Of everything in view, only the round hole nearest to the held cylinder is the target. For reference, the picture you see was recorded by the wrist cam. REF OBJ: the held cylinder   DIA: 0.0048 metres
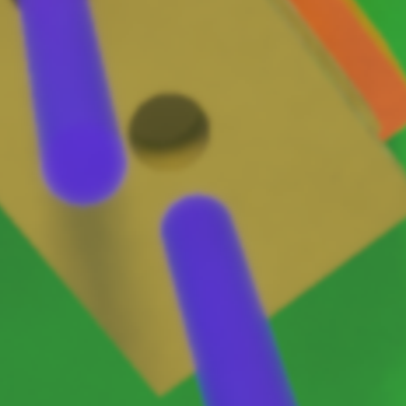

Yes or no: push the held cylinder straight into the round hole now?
Yes. It's lined up and straight, so push it straight in.
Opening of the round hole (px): (169, 132)
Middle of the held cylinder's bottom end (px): (197, 229)
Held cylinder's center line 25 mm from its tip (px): (238, 366)
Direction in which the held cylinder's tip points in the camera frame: [-0.02, -0.38, 0.92]
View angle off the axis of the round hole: 17°
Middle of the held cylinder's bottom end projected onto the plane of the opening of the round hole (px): (167, 129)
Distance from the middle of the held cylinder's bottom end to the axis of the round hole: 0.2 mm
